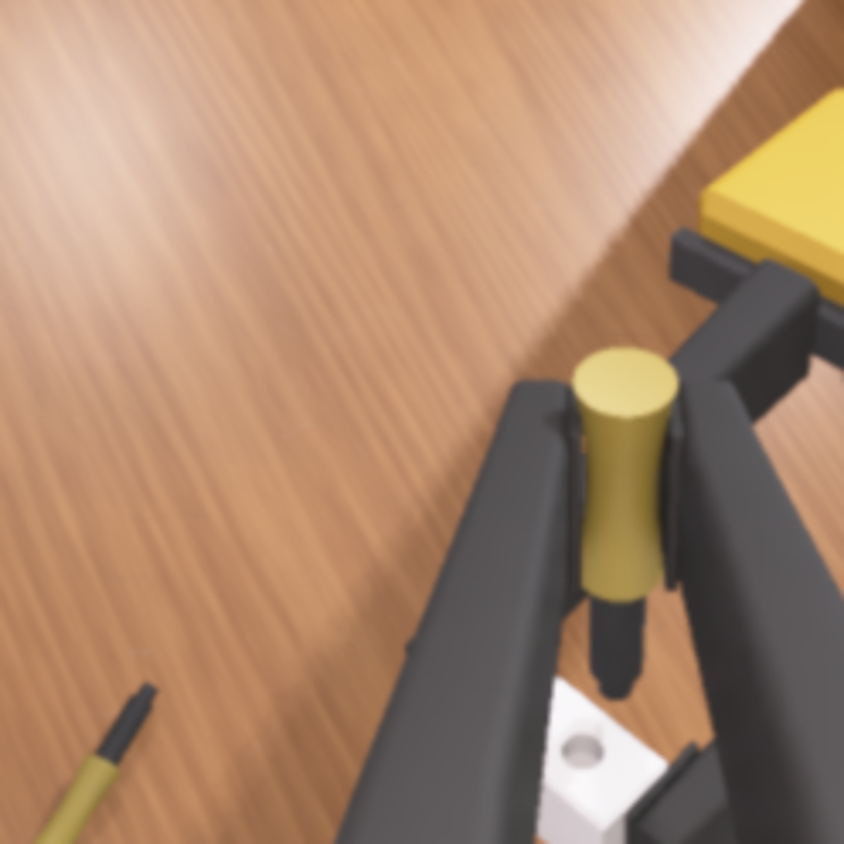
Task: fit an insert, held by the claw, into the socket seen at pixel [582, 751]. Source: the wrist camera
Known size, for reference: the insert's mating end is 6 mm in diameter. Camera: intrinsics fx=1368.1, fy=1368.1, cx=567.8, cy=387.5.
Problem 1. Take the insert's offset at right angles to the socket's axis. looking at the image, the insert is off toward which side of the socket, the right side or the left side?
the right side

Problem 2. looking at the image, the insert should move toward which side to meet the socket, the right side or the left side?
the left side

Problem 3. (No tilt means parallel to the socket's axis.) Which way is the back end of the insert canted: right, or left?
It's canted left.

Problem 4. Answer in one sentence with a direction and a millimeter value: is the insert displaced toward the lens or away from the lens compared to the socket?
It is displaced 9.5 mm away from the lens.
